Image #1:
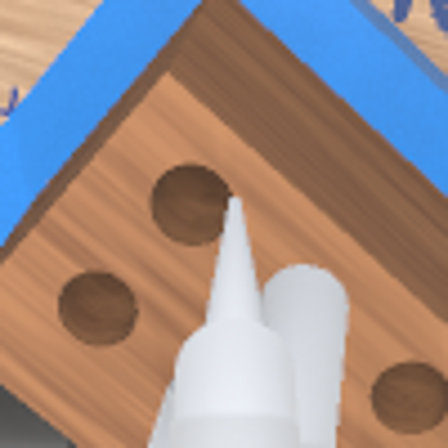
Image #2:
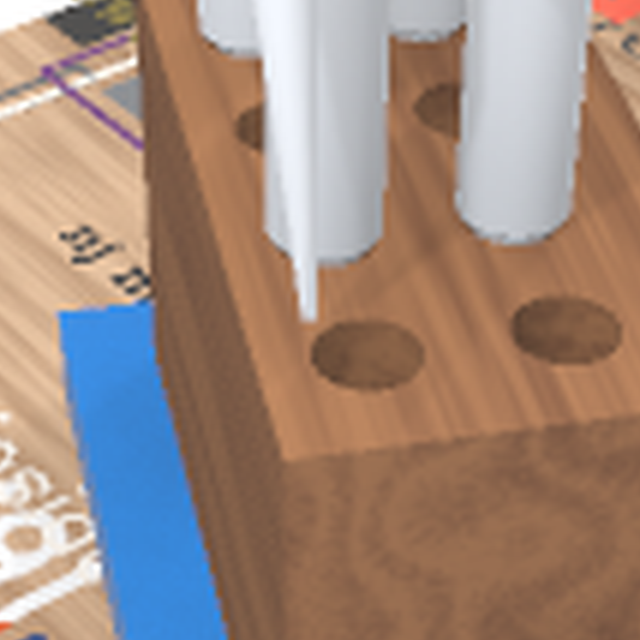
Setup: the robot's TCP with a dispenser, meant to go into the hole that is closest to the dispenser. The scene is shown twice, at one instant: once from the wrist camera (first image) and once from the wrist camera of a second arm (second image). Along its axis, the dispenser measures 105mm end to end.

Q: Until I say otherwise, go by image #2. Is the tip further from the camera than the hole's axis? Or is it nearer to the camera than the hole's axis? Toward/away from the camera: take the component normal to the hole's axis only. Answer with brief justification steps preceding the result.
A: Image #2: tip at (309, 316), hole at (367, 354)
Image #1: tip at (234, 202), hole at (192, 205)
Let g be the gap along the axis, d the offset away from image #2's camera, and s the offset to the right in image #2
s ≈ -5.3 mm
In image #2 it looks 3.2 mm out along the axis: 0.78 g + 0.62 d + 0.01 s = 3.2
In image #1 it looks 4.6 mm across the axis (right is positive): 0.84 d - 0.54 s = 4.6
Solving: g = 2.5 mm, d = 2.1 mm
Answer: further
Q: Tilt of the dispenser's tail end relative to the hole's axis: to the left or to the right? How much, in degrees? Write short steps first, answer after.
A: Tip at (309, 316)
20 mm back along its center line: (294, 117)
If it were straight, that would be at (311, 125)
The difference has a component of 17.3 px to the left
At about 11.94 px/mm, that's 17.3 / 11.94 = 1.4 mm
Its tail end leans asin(1.4 / 20) = 4° that way, so its tip points to the right
Answer: 4 degrees left
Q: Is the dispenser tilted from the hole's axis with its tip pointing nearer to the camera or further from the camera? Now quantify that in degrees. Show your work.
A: If it were straight, the dispenser would be seen about 52° from end-on
It's seen about 56° from end-on
Its tail end leans 56 - 52 = 4° further from the camera, so its tip points nearer to the camera
Answer: 4 degrees nearer
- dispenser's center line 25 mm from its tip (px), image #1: (234, 279)
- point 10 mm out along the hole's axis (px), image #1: (181, 232)
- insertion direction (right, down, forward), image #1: [0.10, -0.50, 0.86]
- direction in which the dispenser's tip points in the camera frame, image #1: [0.00, -0.51, 0.86]
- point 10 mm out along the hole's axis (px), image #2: (370, 264)
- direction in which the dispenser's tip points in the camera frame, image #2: [0.04, 0.76, 0.65]
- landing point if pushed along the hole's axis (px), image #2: (309, 338)
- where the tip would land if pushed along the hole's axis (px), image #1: (237, 196)
